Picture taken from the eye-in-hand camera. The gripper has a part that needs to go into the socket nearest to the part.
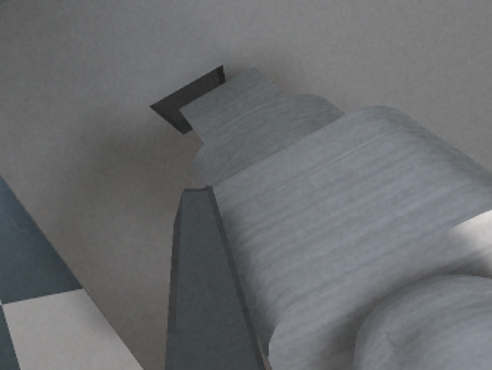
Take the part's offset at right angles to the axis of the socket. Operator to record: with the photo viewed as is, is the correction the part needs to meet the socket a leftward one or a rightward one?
Leftward

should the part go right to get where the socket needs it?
no

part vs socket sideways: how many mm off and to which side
4 mm, right

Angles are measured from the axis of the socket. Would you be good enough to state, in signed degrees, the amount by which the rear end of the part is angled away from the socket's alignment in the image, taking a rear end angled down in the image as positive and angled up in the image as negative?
-3°

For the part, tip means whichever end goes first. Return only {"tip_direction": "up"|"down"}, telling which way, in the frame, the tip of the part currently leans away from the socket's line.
{"tip_direction": "down"}

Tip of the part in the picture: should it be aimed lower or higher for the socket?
higher

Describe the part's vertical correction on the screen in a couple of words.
Move it down
